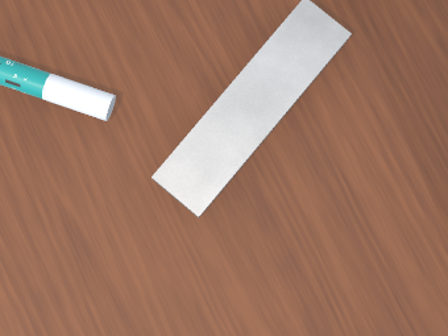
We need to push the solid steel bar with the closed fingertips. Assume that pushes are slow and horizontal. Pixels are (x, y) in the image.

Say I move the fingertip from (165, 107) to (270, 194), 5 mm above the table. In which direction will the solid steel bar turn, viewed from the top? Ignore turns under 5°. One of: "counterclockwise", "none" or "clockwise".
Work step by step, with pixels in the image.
In the image, it goes mostly right.
The center of mass is at (252, 106).
The push's line passes below the center of mass.
Pushing right, below the center of mass, turns it counterclockwise.
Answer: counterclockwise
